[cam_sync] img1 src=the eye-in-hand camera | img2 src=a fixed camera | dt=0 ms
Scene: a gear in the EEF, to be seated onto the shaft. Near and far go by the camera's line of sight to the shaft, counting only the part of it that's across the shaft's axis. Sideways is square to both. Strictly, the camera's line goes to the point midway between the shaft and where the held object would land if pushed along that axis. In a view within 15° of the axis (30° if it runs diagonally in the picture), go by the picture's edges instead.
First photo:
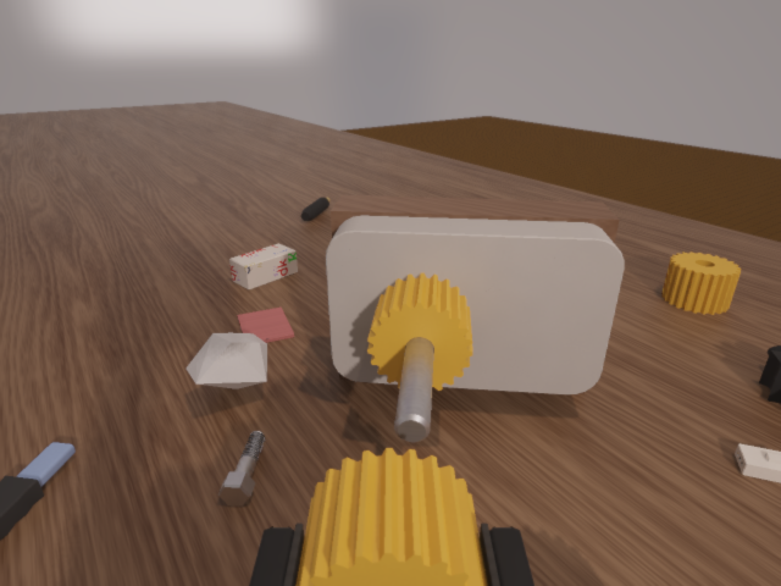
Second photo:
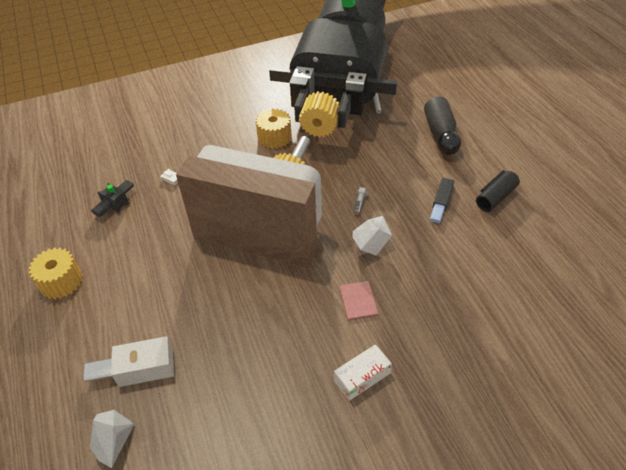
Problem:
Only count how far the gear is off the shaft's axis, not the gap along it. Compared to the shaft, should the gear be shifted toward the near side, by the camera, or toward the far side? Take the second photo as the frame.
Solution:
Toward the far side, 1.2 mm.
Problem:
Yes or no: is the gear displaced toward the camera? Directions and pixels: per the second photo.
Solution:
Yes
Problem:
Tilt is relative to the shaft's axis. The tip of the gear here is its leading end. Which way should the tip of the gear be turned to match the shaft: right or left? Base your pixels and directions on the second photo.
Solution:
Left
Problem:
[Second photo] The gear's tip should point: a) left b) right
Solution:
a
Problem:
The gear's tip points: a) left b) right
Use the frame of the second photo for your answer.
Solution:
b
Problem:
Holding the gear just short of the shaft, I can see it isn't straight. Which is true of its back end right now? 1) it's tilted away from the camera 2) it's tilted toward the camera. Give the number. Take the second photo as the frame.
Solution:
1
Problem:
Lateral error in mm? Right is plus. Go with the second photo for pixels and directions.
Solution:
2.4 mm
